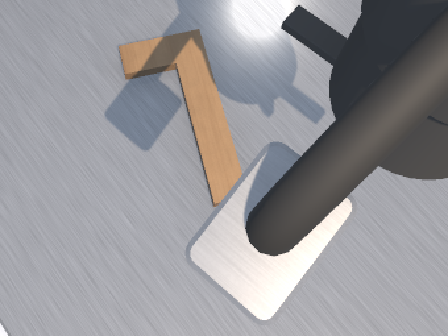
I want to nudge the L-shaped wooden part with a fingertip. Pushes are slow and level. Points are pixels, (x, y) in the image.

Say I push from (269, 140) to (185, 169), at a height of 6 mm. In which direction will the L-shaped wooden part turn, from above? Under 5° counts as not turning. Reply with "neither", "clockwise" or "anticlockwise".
clockwise

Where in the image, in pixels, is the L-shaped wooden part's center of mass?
(192, 100)
